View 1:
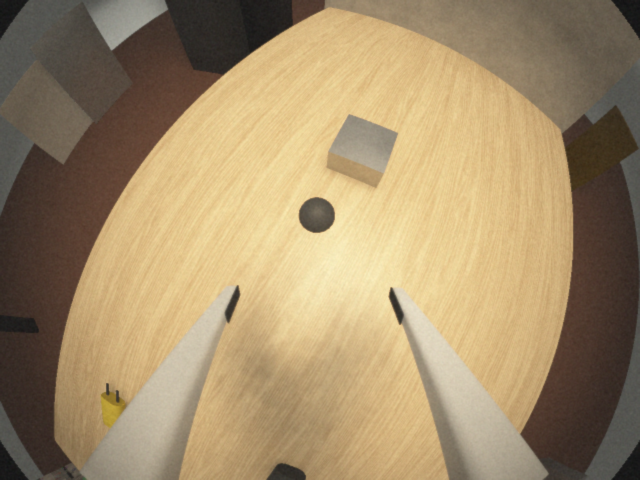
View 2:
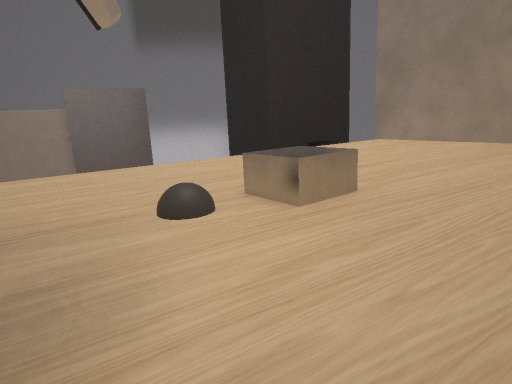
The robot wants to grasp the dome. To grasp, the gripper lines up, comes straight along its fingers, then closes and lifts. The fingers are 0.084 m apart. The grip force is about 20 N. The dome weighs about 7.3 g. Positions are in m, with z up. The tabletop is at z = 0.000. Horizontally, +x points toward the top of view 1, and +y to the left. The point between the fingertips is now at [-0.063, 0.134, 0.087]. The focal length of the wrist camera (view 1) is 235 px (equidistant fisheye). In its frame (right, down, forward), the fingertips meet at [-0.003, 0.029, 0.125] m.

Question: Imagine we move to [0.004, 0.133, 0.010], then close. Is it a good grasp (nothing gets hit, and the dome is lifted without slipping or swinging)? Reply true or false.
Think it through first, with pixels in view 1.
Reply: Open fingertips: [270, 221] and [360, 222]
Their height above the table: 0.010 m
Way in: clear.
The fingers overlap it by 0.004 m from their tips.
They meet a corner or a slope.
That's too steep for friction to hold.
Answer: false

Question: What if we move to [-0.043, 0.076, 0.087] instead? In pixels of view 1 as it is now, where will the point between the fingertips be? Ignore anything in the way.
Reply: [412, 254]

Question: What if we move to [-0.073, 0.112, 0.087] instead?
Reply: [354, 309]

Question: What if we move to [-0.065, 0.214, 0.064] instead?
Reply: [198, 291]

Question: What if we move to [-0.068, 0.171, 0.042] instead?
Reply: [264, 299]

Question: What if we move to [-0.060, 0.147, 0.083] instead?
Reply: [291, 287]

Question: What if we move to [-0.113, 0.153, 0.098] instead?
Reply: [277, 384]

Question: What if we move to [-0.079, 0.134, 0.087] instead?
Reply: [314, 320]

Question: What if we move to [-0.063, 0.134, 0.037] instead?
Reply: [314, 294]
